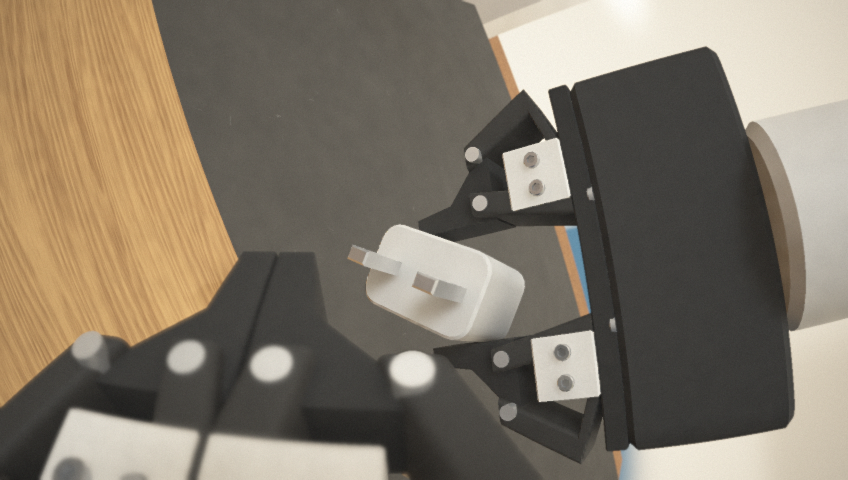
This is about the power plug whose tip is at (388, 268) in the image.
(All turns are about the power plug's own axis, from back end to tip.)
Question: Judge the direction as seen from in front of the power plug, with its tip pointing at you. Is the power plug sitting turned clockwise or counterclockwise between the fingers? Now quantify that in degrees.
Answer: clockwise, 28 degrees
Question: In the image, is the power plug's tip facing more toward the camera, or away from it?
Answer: toward
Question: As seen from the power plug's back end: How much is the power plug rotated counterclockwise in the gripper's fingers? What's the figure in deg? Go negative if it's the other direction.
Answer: 28
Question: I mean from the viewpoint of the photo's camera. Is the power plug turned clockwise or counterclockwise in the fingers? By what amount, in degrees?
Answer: clockwise, 28 degrees
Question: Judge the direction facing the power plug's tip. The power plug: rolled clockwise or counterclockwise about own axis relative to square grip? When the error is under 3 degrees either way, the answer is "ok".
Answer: clockwise
